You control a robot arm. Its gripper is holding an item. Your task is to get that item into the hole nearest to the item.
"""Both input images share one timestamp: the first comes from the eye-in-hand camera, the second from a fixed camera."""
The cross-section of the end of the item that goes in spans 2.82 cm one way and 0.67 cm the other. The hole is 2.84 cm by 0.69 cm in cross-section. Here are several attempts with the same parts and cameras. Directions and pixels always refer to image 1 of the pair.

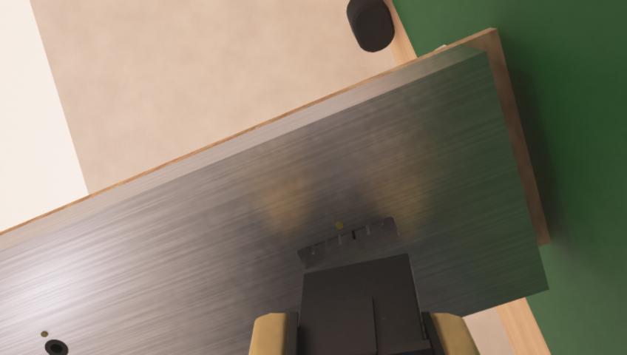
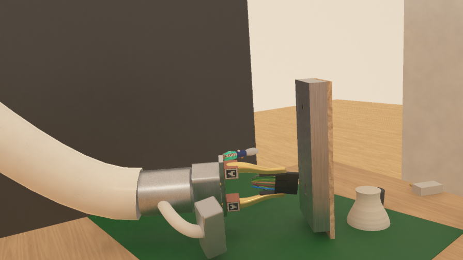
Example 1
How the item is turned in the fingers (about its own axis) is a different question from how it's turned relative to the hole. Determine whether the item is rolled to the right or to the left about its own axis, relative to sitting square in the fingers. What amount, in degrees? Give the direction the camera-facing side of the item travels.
left, 18°
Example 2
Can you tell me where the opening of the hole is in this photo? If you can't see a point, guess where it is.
(347,243)
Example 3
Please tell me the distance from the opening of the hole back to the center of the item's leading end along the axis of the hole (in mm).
8 mm

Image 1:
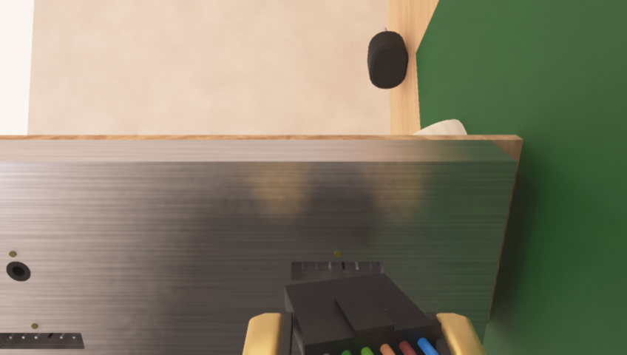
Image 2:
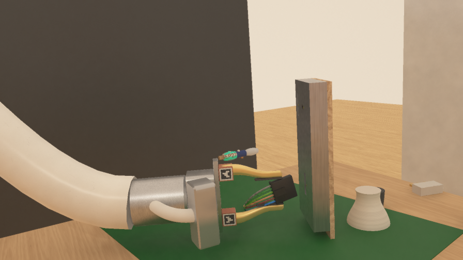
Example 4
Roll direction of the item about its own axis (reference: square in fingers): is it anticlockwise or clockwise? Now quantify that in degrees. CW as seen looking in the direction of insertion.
anticlockwise, 1°
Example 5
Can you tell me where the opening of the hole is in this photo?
(337,271)
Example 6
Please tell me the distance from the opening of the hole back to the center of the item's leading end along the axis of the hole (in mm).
15 mm

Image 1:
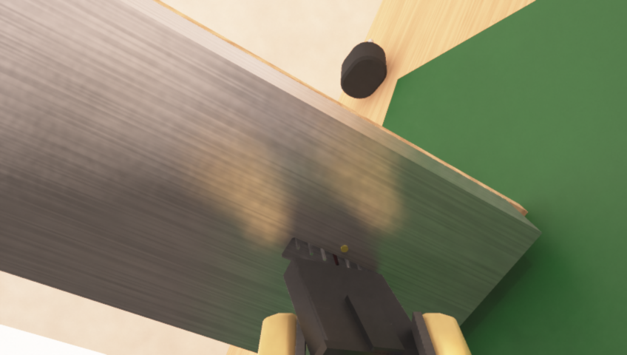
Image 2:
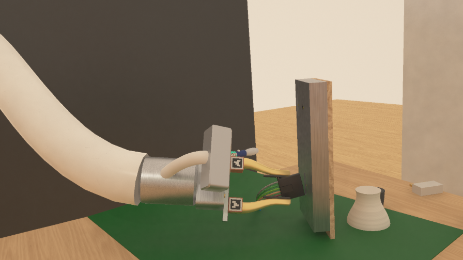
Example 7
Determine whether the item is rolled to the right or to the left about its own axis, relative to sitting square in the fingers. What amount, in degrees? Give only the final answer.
right, 27°
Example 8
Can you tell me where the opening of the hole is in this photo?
(332,265)
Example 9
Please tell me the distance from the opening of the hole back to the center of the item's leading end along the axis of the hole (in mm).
4 mm

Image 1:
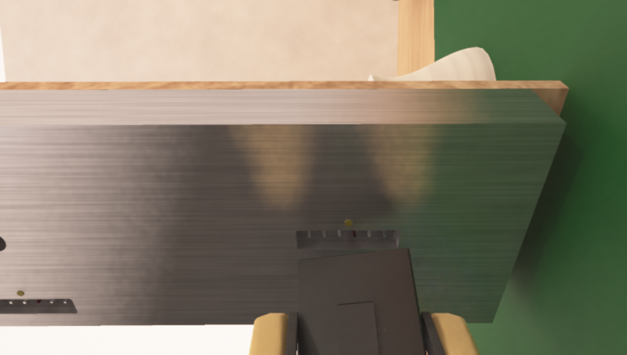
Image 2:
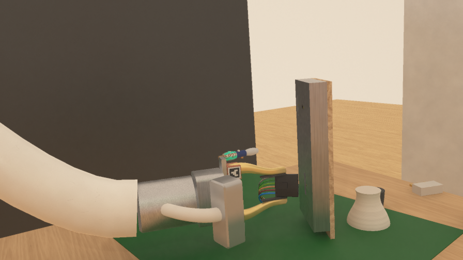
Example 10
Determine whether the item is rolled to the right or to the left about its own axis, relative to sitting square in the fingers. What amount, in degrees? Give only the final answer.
left, 12°
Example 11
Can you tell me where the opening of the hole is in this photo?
(347,239)
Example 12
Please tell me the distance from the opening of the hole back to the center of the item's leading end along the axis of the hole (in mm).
9 mm
